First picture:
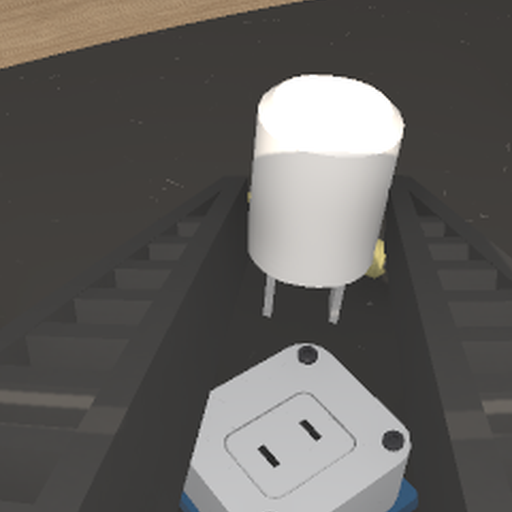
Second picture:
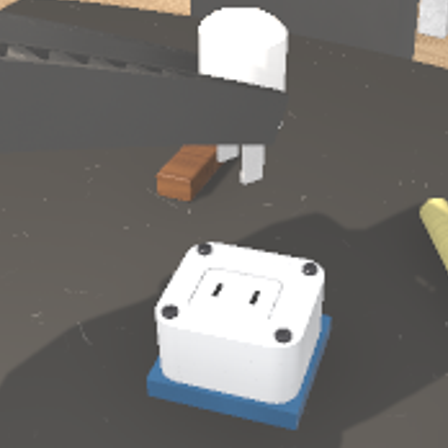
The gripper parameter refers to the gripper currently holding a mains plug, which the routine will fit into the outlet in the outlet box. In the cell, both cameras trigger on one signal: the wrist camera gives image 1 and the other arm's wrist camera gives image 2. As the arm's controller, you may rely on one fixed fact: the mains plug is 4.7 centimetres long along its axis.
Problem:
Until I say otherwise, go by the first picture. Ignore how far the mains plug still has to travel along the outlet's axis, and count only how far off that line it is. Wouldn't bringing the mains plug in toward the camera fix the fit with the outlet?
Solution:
Yes

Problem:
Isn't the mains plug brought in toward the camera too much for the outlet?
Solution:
No

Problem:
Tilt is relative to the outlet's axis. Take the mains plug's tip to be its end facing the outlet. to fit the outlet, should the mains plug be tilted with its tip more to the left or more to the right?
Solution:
right

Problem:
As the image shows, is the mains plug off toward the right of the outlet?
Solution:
Yes

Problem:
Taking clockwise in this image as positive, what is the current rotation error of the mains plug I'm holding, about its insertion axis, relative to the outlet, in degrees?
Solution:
+40°

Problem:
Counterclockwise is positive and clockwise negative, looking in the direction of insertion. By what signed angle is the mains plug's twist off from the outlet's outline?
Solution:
-40°

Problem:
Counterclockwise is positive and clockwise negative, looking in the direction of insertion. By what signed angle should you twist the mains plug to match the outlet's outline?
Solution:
+40°
